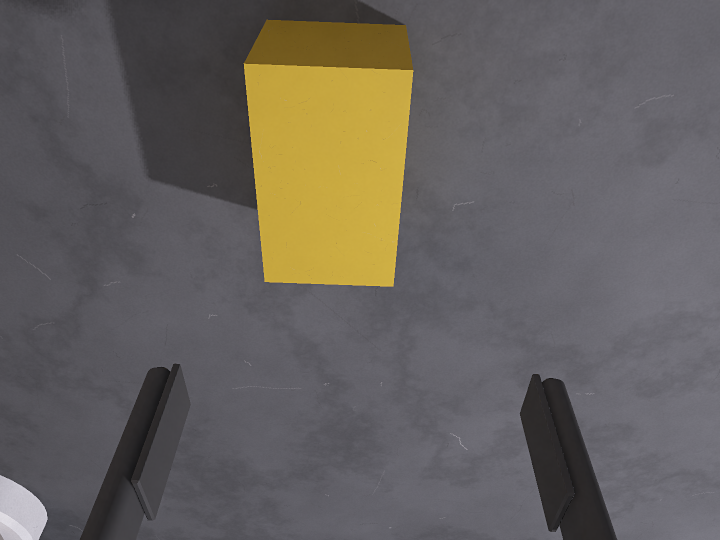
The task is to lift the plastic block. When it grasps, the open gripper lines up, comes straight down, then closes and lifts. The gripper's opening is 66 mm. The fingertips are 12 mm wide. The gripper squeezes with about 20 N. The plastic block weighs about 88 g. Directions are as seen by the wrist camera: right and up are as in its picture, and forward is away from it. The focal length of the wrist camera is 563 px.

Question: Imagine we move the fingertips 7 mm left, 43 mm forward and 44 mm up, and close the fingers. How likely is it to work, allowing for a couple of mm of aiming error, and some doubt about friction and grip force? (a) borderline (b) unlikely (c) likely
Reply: a
